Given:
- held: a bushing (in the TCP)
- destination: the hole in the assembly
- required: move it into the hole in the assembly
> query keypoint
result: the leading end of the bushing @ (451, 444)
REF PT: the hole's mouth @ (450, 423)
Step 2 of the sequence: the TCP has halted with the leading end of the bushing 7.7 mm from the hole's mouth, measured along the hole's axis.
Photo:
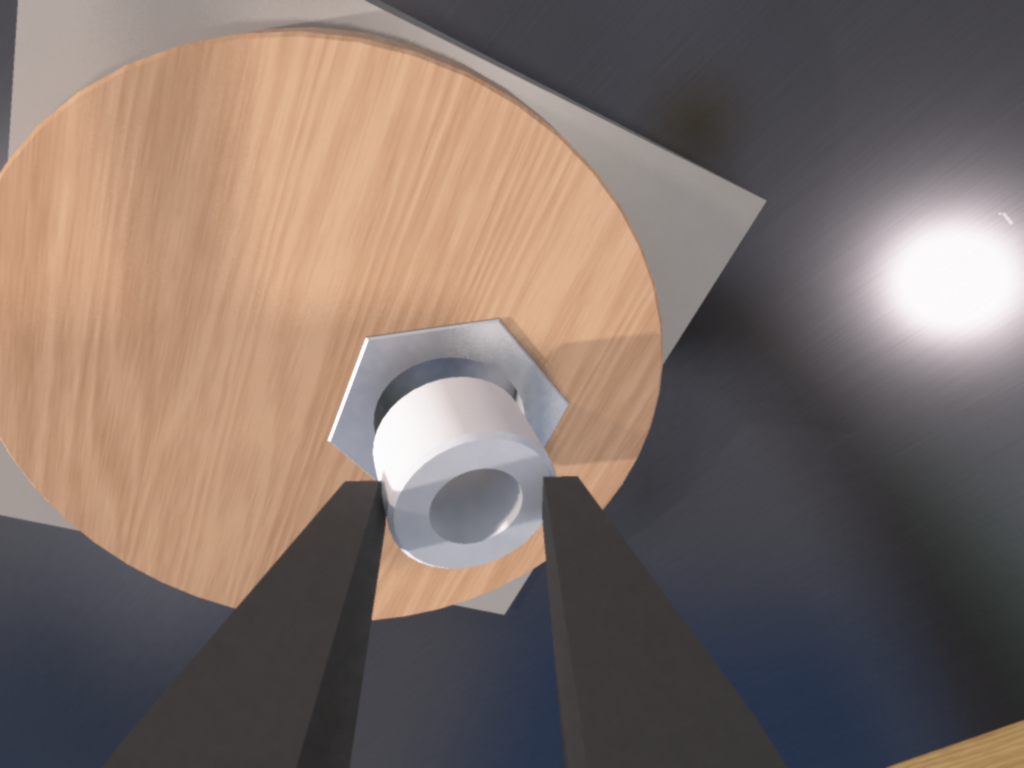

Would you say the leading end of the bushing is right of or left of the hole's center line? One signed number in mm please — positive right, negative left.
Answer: 0.0
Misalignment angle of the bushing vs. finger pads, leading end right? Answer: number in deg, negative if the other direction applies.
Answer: -16
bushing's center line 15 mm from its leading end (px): (470, 490)
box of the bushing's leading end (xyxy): [373, 377, 524, 504]
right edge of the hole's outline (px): (524, 417)
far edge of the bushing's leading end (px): (455, 502)
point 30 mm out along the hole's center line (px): (457, 521)
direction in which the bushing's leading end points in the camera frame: [-0.30, -0.50, 0.81]
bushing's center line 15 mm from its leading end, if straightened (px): (455, 492)
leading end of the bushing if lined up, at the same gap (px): (451, 444)
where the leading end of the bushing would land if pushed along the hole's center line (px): (450, 422)
